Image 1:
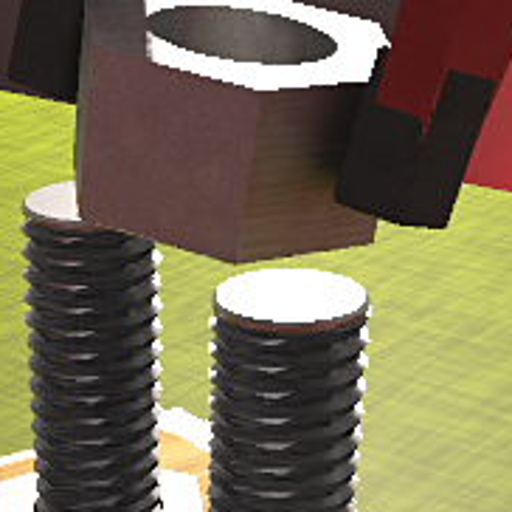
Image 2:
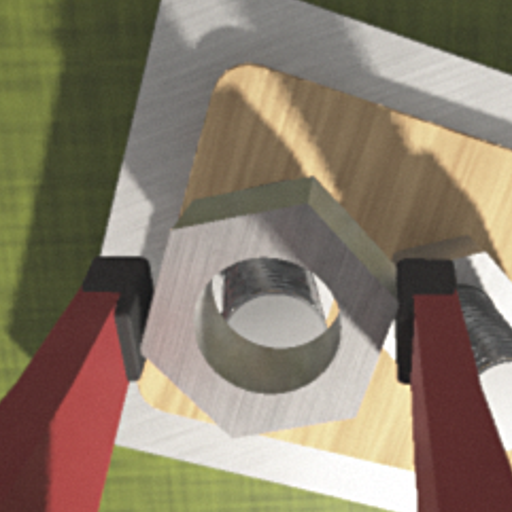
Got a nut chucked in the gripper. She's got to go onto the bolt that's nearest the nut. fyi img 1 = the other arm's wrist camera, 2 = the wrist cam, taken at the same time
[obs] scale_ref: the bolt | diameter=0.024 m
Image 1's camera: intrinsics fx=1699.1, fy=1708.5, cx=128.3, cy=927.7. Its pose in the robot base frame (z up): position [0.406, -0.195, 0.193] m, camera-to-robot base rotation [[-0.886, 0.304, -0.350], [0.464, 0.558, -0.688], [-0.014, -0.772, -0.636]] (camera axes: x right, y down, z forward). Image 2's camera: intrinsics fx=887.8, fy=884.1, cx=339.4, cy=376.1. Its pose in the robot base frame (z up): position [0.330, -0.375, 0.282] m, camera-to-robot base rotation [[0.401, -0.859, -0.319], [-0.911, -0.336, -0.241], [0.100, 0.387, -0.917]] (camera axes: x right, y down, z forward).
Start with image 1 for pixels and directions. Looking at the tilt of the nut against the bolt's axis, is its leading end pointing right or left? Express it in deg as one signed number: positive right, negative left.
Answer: -7
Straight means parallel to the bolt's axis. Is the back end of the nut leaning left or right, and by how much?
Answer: Right, 7°
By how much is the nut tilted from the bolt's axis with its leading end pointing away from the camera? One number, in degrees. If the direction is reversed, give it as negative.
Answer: +2
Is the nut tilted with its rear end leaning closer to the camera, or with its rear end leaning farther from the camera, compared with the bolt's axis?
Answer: Closer
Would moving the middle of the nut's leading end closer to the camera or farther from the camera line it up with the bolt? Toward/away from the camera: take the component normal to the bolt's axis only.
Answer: Farther
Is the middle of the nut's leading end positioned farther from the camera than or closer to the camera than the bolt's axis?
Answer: Closer
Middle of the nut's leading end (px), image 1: (218, 201)
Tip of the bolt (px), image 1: (290, 294)
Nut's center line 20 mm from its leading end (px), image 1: (241, 37)
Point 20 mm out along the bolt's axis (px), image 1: (297, 147)
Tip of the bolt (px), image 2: (274, 343)
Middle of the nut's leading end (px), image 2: (278, 287)
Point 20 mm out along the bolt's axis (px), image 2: (278, 380)
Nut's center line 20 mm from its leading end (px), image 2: (267, 327)
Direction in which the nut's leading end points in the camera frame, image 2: [0.02, -0.42, 0.91]
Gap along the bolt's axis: 17 mm
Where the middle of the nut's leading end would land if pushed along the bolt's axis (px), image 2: (275, 263)
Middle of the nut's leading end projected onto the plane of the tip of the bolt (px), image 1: (216, 329)
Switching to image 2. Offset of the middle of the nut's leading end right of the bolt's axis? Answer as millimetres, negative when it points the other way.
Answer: +2
